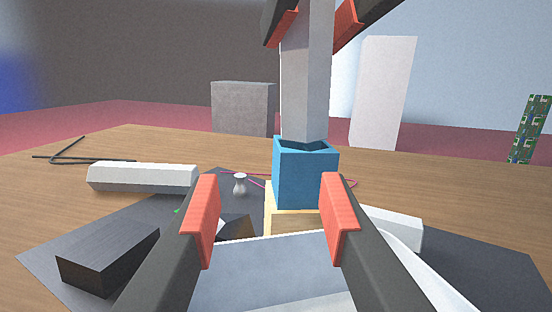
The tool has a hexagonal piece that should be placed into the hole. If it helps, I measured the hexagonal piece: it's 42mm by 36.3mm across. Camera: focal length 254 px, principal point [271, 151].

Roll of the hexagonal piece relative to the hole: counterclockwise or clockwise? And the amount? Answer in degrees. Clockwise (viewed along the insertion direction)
clockwise, 5.5 degrees
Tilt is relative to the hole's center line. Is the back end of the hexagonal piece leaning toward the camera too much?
Yes
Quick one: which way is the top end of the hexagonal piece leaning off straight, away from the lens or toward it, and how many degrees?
Toward the lens, 3.1°
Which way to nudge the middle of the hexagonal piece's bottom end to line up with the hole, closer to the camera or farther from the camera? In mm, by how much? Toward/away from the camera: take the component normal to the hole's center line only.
Hard to tell from this view: somewhere between 17.0 mm closer and 4.0 mm closer. I'd look again from closer, or from another side.
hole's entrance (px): [303, 142]
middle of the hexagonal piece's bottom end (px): [302, 136]
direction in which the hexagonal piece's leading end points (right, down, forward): [0.02, 0.94, 0.35]
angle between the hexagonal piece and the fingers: 58.2 degrees
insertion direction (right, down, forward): [-0.04, 0.95, 0.31]
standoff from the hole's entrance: 4.1 mm
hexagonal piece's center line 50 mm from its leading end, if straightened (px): [308, 73]
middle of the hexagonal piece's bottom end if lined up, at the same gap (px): [303, 138]
